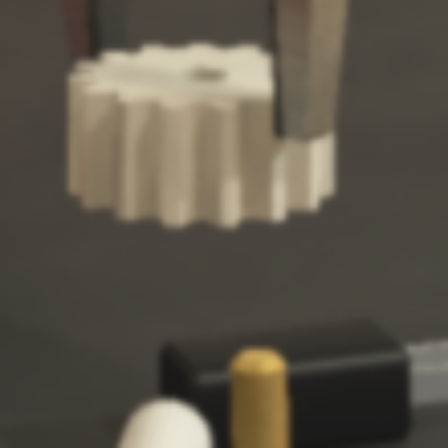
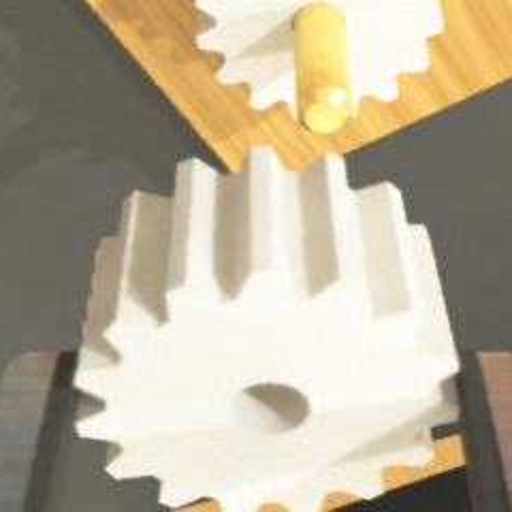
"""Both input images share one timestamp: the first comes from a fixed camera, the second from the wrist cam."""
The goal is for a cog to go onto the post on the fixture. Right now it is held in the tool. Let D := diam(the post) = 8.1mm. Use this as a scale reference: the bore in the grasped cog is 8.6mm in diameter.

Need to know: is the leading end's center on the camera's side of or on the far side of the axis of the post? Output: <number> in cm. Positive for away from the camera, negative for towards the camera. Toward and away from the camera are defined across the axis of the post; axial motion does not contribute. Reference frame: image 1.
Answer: +0.4

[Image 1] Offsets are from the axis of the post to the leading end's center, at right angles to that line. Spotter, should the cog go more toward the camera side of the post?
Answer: Yes

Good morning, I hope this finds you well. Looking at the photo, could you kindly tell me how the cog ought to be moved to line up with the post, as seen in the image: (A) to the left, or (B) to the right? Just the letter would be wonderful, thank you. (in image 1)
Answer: B

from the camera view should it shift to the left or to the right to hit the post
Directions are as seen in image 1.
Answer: to the right

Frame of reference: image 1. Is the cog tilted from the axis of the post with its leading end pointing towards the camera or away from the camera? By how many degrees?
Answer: away, 1°

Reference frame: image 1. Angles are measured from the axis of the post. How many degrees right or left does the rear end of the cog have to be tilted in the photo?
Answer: 2° left.

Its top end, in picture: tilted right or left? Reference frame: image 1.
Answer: right
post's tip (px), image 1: (257, 355)
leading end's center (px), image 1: (200, 189)
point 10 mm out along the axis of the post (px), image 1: (255, 290)
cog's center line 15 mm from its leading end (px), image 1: (200, 92)
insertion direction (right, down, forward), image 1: [0.04, 0.99, 0.14]
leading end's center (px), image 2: (264, 275)
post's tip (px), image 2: (324, 117)
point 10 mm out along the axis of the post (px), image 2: (328, 167)
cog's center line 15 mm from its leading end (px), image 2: (267, 386)
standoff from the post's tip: 2.5 cm
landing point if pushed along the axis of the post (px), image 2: (266, 137)
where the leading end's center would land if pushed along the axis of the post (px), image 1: (205, 348)

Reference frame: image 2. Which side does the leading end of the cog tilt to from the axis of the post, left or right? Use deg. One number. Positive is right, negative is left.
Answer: -2

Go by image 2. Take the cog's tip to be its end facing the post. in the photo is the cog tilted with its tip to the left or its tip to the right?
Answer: left
